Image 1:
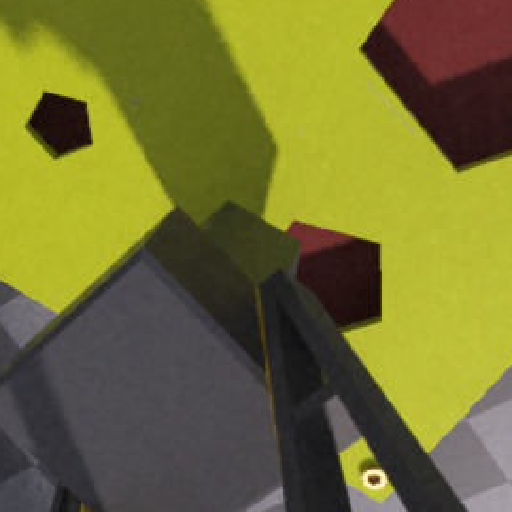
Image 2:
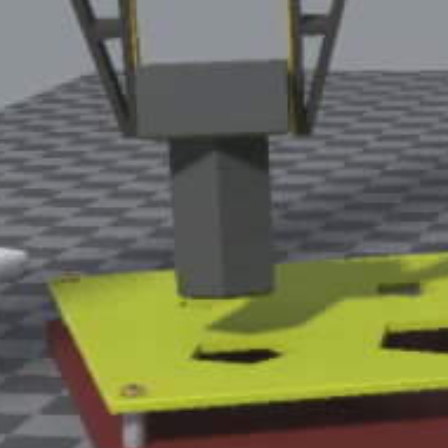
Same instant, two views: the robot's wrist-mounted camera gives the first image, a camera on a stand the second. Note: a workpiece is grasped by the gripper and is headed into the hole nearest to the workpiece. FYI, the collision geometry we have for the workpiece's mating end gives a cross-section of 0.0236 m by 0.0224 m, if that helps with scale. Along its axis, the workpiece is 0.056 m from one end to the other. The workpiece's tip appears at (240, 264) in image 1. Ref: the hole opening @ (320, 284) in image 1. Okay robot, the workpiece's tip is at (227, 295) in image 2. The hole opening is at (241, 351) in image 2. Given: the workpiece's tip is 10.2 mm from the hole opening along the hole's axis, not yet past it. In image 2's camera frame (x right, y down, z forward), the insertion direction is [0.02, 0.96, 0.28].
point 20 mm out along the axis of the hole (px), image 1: (313, 338)
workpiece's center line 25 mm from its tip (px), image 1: (205, 324)
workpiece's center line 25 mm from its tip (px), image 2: (222, 191)
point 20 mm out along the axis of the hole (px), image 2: (238, 268)
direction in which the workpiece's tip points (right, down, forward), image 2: [0.04, 0.98, 0.18]
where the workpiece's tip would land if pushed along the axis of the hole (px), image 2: (229, 336)
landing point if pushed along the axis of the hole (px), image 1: (246, 239)
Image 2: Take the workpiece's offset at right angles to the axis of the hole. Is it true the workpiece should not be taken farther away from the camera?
Yes
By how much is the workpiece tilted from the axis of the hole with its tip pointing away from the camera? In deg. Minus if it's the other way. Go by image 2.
-7
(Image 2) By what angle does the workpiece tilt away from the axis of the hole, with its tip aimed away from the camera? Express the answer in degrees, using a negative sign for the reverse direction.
-7
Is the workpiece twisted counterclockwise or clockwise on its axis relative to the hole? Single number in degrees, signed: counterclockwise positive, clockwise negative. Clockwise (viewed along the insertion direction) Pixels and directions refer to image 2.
-13
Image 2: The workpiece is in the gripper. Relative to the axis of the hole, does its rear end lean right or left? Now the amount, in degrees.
1° left
